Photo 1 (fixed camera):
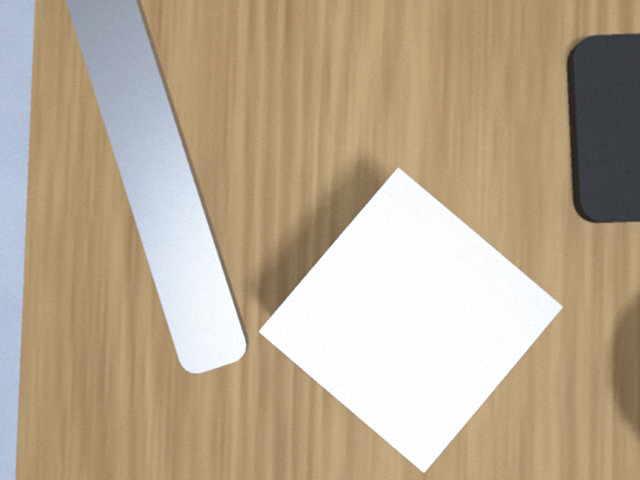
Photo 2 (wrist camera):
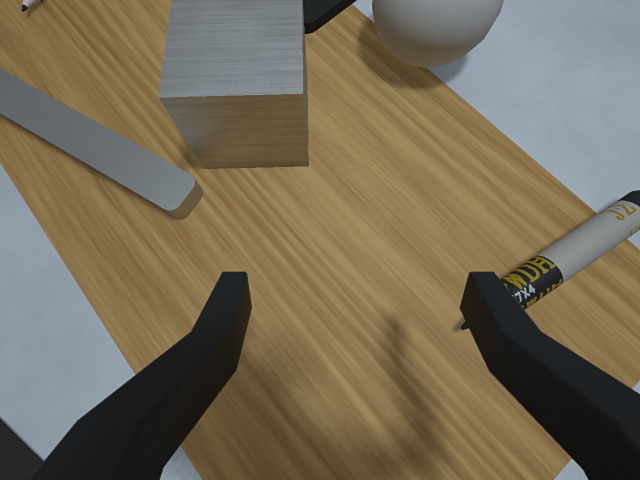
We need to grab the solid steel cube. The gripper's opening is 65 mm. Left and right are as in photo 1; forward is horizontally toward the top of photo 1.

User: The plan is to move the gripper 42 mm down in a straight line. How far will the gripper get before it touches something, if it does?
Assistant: All the way
